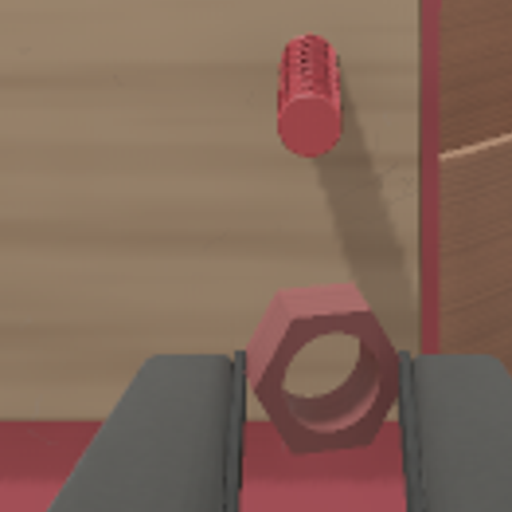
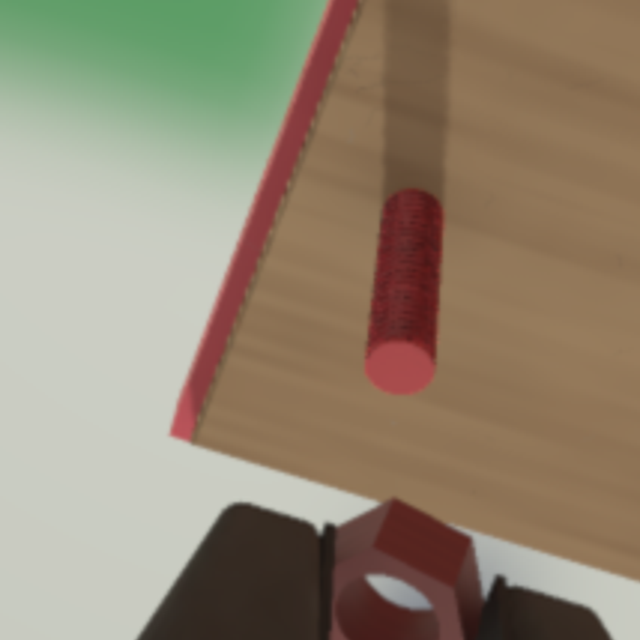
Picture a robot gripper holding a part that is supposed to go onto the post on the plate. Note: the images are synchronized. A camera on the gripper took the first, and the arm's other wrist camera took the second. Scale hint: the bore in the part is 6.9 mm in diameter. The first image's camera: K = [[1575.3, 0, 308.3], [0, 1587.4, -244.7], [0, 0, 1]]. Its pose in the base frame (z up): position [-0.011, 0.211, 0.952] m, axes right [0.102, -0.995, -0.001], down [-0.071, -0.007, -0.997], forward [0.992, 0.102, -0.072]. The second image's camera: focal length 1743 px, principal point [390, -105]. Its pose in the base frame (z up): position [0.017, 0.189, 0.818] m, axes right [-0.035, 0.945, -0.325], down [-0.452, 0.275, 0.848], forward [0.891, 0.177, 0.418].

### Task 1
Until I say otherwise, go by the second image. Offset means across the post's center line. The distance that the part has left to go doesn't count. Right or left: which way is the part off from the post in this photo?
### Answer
It's off to the right.
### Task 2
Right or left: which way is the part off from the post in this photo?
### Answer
It's off to the right.
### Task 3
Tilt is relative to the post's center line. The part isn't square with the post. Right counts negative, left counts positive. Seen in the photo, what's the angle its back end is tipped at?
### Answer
13°
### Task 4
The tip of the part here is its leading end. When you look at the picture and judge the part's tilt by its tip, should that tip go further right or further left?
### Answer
The tip should go further left.
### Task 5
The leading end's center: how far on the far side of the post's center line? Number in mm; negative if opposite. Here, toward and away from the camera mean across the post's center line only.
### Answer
-7.5
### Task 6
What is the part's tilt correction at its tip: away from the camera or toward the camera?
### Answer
The tip needs 4° toward the camera.
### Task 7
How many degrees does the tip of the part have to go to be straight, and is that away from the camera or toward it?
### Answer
4°, toward the camera
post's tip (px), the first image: [309, 125]
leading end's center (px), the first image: [314, 350]
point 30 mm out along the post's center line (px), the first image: [309, 257]
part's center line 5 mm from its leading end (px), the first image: [331, 381]
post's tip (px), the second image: [399, 368]
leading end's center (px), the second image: [409, 565]
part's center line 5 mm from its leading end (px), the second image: [387, 619]
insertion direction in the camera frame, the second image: [0.06, -0.42, 0.90]
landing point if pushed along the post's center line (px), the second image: [427, 296]
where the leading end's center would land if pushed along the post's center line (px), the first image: [313, 210]
